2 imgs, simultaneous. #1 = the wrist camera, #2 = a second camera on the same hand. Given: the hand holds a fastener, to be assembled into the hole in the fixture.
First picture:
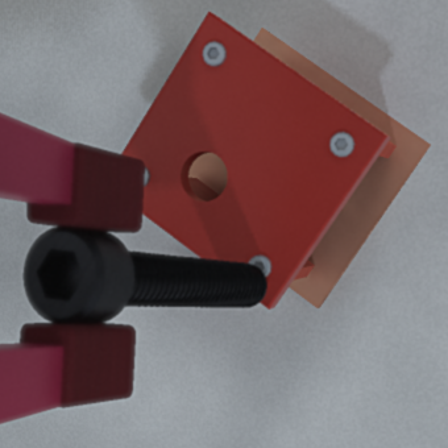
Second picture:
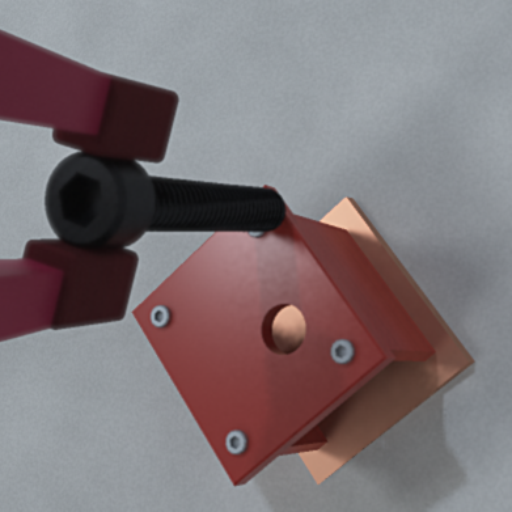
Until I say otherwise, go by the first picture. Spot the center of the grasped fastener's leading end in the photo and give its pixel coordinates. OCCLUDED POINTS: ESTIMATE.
(248, 285)

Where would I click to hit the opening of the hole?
(203, 176)

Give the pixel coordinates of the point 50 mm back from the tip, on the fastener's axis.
(83, 276)

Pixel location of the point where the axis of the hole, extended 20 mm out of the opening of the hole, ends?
(159, 172)

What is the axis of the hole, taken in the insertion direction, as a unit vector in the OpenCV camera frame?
[0.27, -0.09, 0.96]

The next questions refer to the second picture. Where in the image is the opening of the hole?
(283, 329)

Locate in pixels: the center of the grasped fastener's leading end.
(266, 210)

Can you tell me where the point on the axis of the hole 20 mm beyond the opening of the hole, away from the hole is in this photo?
(221, 324)

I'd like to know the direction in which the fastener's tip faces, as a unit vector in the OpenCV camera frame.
[0.38, 0.01, 0.92]

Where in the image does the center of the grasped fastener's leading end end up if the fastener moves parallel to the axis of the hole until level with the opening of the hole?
(271, 211)

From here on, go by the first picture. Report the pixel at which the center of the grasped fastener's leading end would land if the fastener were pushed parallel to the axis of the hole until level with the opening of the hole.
(251, 284)

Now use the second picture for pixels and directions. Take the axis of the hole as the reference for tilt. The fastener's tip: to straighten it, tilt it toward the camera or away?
Toward, by 7°.

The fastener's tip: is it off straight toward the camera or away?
Away, by 7°.

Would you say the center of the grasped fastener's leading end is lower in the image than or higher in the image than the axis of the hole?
higher

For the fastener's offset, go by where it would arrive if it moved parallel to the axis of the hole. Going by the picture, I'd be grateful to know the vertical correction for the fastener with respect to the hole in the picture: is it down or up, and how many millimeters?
Down, 20.0 mm

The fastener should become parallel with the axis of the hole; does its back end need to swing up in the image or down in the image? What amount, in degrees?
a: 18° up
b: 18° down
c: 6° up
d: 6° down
c

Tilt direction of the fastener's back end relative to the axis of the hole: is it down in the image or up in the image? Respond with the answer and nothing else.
down

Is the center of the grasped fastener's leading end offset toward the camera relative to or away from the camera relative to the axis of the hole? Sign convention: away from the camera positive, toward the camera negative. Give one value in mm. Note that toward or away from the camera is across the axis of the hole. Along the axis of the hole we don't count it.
+6.7

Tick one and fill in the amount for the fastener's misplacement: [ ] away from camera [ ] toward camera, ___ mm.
Away from camera, 6.7 mm
